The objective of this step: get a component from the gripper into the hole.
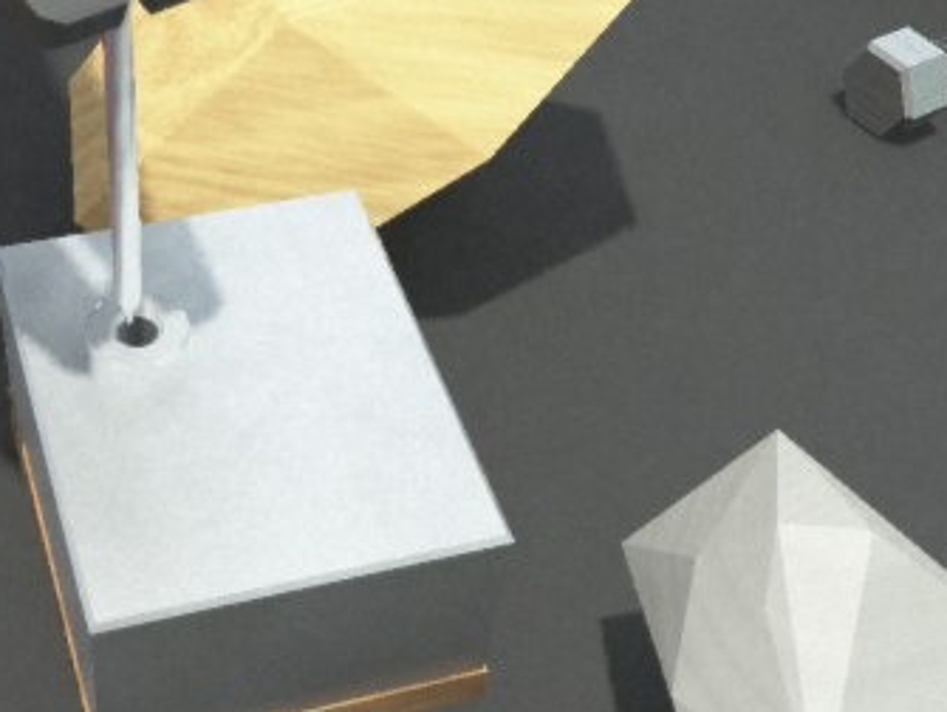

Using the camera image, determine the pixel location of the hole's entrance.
(137, 327)

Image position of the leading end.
(129, 322)

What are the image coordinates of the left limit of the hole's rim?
(116, 328)

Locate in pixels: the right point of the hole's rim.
(158, 327)

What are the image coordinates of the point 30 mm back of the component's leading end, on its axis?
(119, 68)

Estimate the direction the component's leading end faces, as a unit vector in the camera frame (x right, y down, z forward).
[-0.06, 0.63, 0.77]

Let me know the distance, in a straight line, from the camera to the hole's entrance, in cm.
16.4 cm

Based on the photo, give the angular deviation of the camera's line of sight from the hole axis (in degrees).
42.5°

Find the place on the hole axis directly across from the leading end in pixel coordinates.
(136, 316)

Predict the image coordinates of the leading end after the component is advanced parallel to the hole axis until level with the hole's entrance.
(129, 334)

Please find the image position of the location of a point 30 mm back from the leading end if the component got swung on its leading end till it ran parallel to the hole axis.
(117, 69)

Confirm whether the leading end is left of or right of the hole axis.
left
